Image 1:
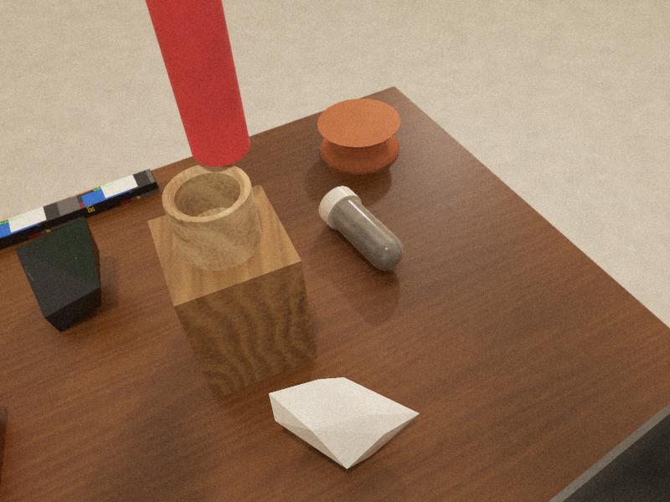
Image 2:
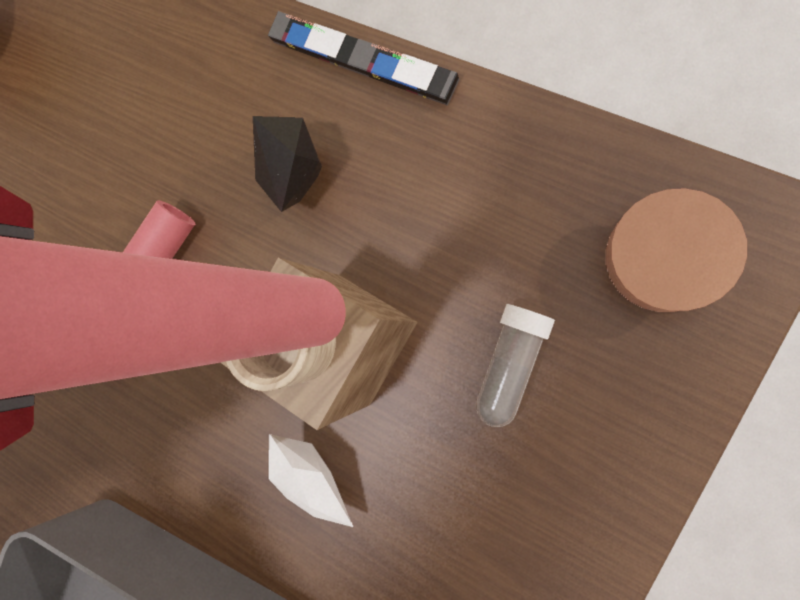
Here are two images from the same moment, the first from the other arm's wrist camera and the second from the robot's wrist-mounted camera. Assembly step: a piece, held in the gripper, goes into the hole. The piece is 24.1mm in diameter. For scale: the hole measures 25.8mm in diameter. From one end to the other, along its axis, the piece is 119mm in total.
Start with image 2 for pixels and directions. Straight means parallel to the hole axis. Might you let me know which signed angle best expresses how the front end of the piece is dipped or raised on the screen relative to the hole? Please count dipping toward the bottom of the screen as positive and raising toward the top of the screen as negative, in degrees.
-2.3°
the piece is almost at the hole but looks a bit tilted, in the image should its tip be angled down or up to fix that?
its tip should be angled down.
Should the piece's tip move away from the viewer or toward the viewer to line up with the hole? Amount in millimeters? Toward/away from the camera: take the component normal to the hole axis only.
away, 20.7 mm
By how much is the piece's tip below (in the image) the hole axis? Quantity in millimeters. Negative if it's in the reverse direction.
-11.5
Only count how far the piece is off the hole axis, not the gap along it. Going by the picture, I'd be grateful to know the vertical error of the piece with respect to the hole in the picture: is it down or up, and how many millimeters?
Up, 11.5 mm
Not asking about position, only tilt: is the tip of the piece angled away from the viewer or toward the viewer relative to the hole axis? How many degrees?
toward, 1.6°
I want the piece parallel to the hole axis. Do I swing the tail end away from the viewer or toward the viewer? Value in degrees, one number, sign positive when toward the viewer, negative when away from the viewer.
1.6
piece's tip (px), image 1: (220, 146)
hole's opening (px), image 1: (206, 190)
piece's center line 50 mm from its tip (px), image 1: (192, 33)
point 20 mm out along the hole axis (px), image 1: (194, 148)
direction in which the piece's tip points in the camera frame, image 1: [0.05, 0.64, 0.76]
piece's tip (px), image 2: (313, 312)
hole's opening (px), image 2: (263, 343)
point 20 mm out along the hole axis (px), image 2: (233, 345)
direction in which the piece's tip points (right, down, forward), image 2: [0.28, 0.01, 0.96]
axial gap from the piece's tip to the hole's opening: 2.7 mm
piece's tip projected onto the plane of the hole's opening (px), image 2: (316, 312)
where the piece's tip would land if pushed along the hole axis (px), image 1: (222, 152)
